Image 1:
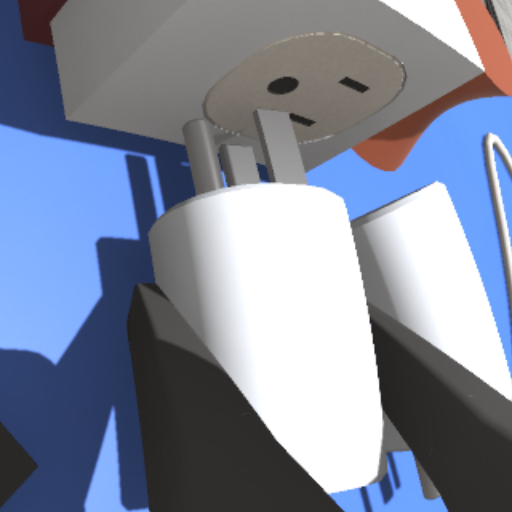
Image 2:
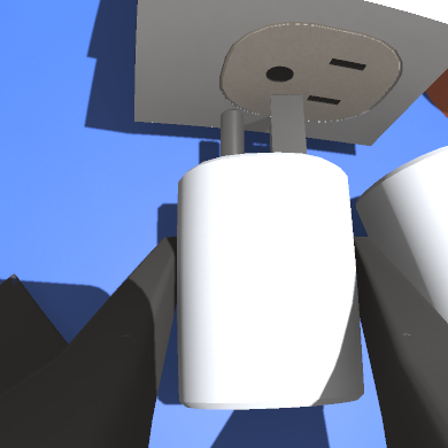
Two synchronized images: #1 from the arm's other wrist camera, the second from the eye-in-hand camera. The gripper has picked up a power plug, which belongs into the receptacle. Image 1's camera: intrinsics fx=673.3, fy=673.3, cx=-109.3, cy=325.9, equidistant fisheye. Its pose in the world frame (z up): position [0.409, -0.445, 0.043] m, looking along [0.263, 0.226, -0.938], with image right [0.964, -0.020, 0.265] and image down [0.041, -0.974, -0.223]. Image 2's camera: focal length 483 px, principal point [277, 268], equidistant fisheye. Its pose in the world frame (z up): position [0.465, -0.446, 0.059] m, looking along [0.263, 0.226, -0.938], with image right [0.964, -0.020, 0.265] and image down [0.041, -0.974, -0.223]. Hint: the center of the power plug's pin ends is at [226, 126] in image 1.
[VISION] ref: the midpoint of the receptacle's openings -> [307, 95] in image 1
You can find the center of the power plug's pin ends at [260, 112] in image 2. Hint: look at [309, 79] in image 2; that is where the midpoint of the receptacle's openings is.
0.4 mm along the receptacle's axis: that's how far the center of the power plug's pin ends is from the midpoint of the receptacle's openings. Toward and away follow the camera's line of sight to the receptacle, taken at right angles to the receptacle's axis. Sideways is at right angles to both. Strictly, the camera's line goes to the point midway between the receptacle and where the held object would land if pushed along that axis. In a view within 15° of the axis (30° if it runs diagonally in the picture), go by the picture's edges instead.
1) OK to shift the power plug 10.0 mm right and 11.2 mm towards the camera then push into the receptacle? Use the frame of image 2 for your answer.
Not yet. Roll the power plug 14 deg clockwise, as seen from its tail end. Then make that move, and slide it straight in.
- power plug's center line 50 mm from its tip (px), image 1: [280, 437]
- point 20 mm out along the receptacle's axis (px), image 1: [338, 214]
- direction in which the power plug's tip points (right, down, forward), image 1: [-0.04, -0.97, 0.22]
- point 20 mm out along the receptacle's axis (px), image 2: [315, 174]
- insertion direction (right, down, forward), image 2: [-0.02, -0.97, 0.23]
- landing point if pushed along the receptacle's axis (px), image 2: [260, 111]
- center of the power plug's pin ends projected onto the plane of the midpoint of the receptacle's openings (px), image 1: [225, 124]
